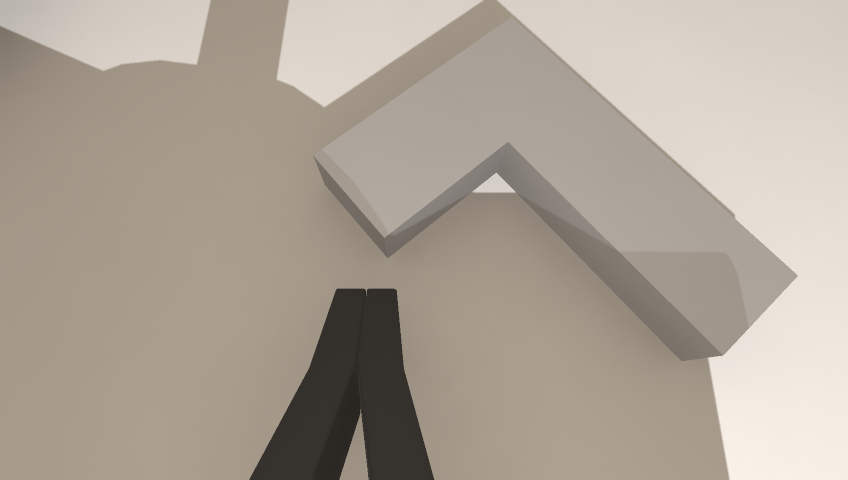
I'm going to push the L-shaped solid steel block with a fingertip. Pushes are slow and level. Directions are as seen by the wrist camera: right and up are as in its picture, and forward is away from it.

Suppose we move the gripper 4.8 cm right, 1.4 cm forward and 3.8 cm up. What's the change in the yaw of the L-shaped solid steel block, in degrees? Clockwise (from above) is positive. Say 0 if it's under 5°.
0

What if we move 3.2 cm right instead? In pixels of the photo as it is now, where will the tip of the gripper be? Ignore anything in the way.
(508, 313)

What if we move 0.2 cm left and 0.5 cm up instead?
(358, 292)

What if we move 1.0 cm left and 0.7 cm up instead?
(325, 285)

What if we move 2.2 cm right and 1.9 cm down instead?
(466, 395)
